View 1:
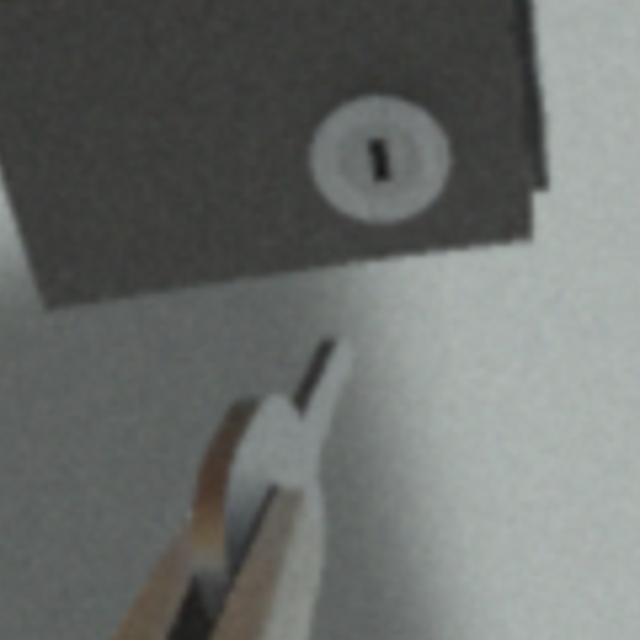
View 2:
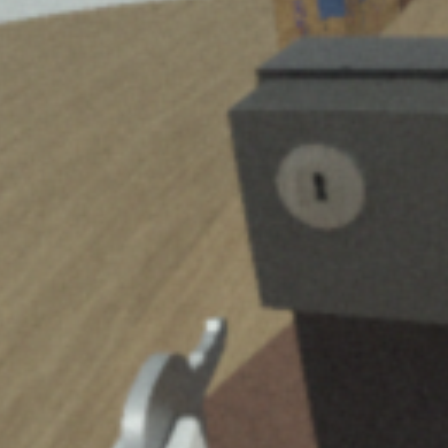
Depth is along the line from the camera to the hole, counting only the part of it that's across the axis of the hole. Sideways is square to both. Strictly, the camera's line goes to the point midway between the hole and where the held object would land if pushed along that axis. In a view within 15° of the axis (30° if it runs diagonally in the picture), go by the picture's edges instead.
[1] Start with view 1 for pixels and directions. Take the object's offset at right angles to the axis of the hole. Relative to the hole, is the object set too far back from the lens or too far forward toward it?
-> Too far forward toward the lens, 1.7 mm.
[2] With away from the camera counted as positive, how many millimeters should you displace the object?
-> 1.7 mm
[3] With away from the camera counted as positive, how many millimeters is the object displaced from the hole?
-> -1.7 mm
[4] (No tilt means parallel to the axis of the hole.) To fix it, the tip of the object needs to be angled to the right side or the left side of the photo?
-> It needs to be angled to the left side.
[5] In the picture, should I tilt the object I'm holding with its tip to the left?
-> Yes
